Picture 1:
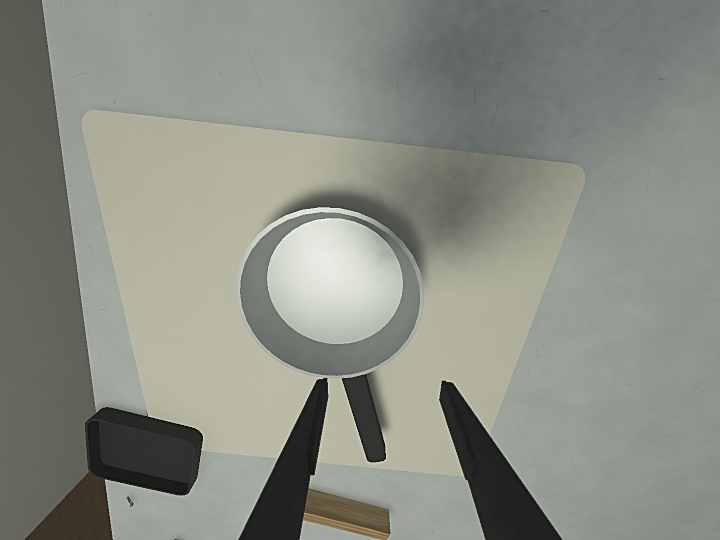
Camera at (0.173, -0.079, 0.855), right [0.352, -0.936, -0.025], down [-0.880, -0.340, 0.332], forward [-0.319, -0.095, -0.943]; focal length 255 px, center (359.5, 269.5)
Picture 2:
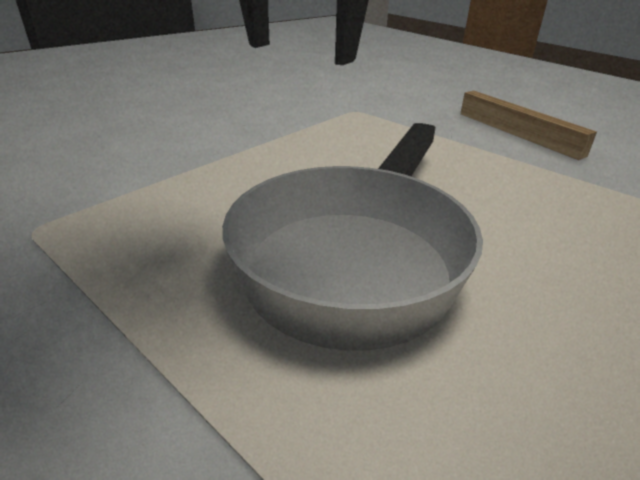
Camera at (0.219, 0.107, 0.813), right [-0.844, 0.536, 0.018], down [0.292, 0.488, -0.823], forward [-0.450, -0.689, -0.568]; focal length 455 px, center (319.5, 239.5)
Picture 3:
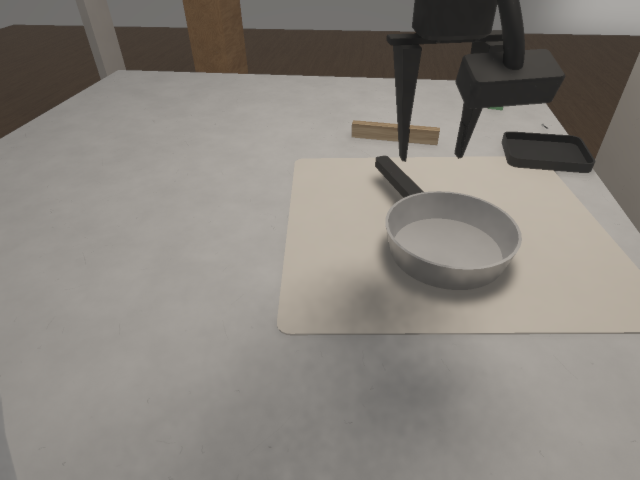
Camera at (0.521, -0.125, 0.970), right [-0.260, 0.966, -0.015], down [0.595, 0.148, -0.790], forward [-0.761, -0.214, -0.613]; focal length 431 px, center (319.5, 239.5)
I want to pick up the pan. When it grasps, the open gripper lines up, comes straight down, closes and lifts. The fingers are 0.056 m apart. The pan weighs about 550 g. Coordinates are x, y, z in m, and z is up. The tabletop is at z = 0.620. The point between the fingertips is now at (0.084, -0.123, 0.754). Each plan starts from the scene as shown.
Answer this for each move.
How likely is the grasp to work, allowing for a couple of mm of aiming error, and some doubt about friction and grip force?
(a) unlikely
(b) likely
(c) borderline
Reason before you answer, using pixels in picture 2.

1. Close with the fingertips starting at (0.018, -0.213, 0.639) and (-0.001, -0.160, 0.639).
Open fingertips: (313, 160) and (366, 178)
Their height above the table: 0.019 m
Way in: clear.
Between the pads: nothing. They close 0.020 m to the side of it.
Answer: a

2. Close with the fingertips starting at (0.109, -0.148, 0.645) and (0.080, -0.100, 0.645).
Open fingertips: (253, 214) and (324, 235)
Their height above the table: 0.025 m
Way in: a finger hits the pan at (244, 198).
Answer: a
